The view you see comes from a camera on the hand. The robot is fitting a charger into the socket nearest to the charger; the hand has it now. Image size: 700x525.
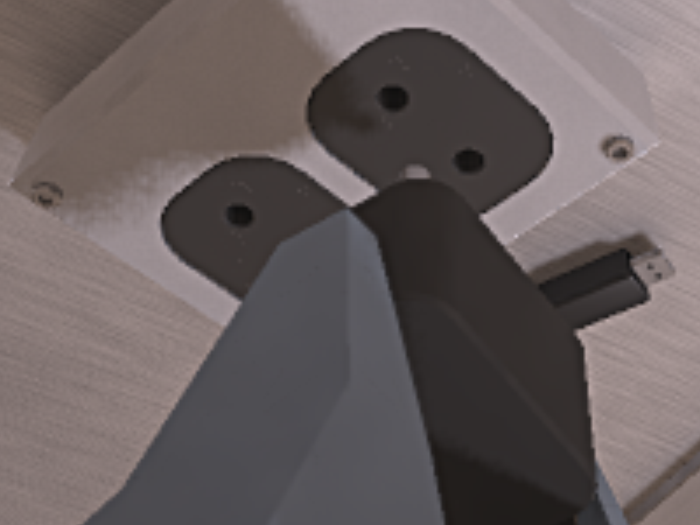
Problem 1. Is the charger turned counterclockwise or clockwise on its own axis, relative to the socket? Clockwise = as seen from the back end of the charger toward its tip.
clockwise

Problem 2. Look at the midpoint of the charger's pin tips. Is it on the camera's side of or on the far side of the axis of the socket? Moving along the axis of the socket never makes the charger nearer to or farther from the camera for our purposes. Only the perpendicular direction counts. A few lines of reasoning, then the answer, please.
Tip at [452, 219], socket at [430, 131]
Gap along the axis ≈ 24.7 mm
Pushed straight in, it lands at [451, 115]
Its miss has a component of 15.5 px towards the camera
Scale that way ≈ 4.57 px/mm
Offset = 15.5 / 4.57 = 3.4 mm
So: camera's side

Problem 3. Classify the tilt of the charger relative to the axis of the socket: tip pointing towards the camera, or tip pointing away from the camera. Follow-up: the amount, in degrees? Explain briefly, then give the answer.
Tip at [452, 219]
30 mm back along its center line: [443, 370]
If it were straight, that would be at [453, 388]
The difference has a component of 16.7 px towards the camera
At about 5.22 px/mm, that's 16.7 / 5.22 = 3.2 mm
Its back end leans asin(3.2 / 30) = 6° that way, so its tip points away from the camera
So: 6° away

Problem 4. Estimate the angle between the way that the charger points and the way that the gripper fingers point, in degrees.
7

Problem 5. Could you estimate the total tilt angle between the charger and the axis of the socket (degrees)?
7
